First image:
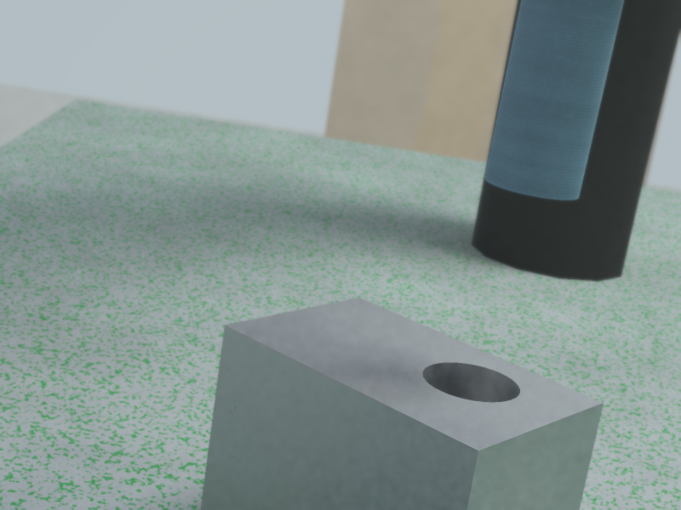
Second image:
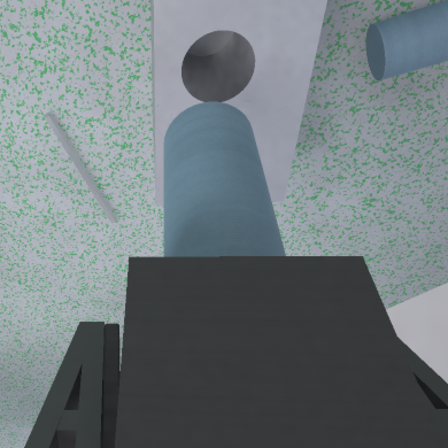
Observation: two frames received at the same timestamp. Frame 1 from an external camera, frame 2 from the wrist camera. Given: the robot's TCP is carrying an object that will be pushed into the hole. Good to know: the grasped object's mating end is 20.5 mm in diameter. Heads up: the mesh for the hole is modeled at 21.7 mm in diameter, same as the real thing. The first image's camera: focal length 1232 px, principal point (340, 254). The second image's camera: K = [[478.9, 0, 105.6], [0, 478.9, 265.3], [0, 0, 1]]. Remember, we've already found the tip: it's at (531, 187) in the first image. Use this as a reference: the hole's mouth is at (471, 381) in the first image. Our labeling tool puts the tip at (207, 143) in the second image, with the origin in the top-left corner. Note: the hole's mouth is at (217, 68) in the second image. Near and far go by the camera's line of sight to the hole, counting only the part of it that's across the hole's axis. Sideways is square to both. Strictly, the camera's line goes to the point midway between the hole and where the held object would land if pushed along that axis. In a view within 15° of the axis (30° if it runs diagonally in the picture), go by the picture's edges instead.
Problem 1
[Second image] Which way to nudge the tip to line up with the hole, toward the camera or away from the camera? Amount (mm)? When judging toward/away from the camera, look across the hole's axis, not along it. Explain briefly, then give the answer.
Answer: The second image: tip at (207, 143), hole at (217, 68)
The first image: tip at (531, 187), hole at (471, 381)
Let g be the gap along the axis, d the offset away from the second image's camera, and s the offset to the right in the second image
s ≈ -7.0 mm
In the second image it looks 14.7 mm out along the axis: 0.4 g + 0.91 d + 0.05 s = 14.7
In the first image it looks 43.3 mm out along the axis: 0.93 g + 0.1 d - 0.34 s = 43.3
Solving: g = 44.3 mm, d = -2.9 mm
=> Away, 2.9 mm

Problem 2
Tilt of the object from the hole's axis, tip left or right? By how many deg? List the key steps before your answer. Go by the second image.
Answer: Tip at (207, 143)
50 mm back along its center line: (228, 305)
If it were straight, that would be at (240, 305)
The difference has a component of 11.7 px left
At about 6.45 px/mm, that's 11.7 / 6.45 = 1.8 mm
Its back end leans asin(1.8 / 50) = 2° that way, so its tip points right
=> Right, 2°

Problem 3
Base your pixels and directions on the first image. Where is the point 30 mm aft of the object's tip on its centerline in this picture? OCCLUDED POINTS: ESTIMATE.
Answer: (561, 48)

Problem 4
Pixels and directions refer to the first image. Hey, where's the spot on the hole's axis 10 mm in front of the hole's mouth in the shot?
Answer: (479, 339)

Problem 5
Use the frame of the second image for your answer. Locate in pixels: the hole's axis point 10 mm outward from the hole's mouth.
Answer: (222, 82)

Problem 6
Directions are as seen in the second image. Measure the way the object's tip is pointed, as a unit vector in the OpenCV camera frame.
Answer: [0.09, -0.70, 0.71]

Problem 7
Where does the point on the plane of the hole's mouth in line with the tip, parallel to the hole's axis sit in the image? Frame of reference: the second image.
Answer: (192, 67)

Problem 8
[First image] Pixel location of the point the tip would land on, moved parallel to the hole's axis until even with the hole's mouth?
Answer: (493, 376)
